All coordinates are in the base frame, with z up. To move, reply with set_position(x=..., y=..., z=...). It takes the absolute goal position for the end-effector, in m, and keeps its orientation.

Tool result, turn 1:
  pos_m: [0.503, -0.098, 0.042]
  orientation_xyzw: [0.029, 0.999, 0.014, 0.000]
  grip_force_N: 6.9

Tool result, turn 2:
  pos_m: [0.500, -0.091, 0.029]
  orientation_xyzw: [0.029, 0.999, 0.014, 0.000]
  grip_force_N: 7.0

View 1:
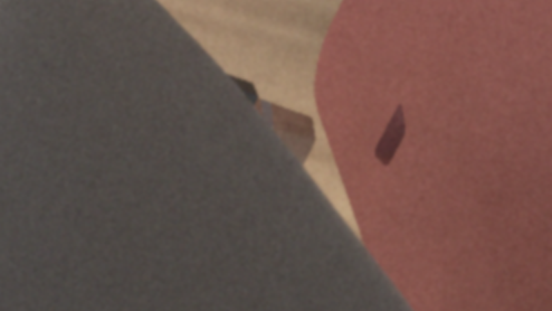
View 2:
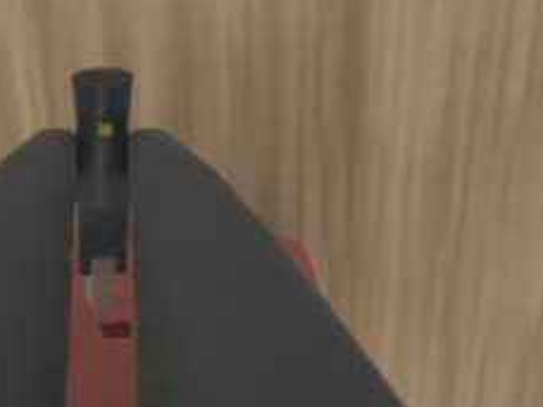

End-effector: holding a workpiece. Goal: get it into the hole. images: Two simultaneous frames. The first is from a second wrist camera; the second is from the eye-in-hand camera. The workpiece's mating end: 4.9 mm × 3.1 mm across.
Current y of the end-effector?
-0.091 m
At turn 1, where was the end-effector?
[0.503, -0.098, 0.042]
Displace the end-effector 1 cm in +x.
set_position(x=0.510, y=-0.091, z=0.029)
